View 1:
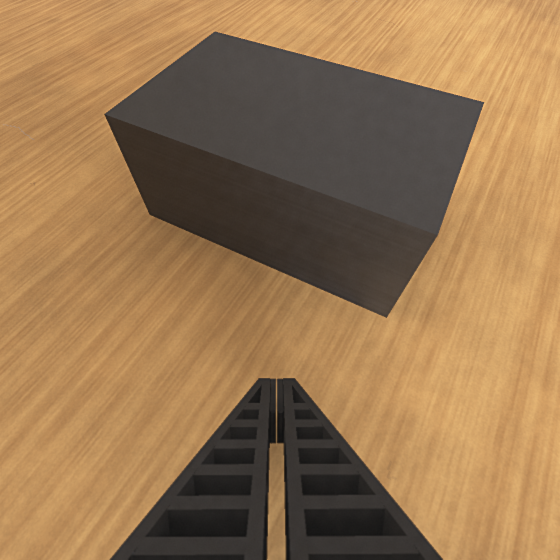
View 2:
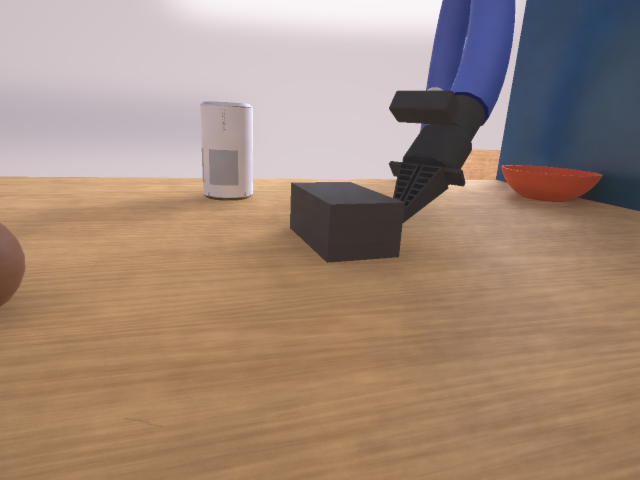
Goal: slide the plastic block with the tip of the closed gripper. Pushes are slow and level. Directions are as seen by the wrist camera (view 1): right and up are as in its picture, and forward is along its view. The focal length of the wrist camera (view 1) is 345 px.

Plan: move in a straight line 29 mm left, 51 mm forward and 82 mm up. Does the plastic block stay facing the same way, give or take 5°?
No.

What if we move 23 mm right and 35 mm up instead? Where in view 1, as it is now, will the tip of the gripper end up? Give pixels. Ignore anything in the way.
(354, 274)

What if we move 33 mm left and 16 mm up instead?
(164, 339)
